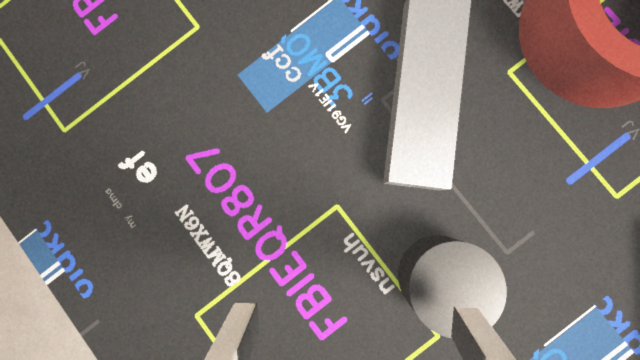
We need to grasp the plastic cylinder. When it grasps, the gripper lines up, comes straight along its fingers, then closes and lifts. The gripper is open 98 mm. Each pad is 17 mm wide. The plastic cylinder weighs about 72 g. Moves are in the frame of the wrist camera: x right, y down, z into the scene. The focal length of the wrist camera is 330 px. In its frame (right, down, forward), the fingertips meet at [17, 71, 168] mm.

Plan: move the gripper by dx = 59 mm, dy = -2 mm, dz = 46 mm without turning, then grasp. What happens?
It's held firmly, and lifts cleanly.

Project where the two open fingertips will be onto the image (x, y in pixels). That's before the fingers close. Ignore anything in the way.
[361, 285] and [515, 288]

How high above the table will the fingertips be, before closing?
9 mm
